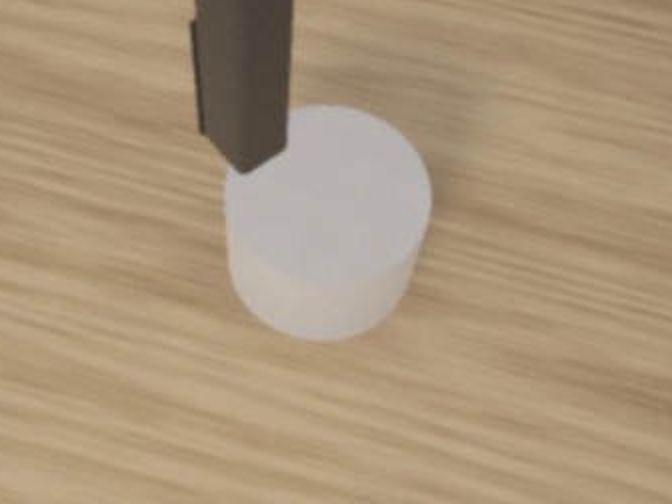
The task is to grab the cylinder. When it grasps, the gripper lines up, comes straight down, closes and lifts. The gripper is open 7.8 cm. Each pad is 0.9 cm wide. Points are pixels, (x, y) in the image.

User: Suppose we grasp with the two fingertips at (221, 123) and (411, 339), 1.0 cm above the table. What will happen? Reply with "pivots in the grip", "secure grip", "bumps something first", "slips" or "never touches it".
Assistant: secure grip
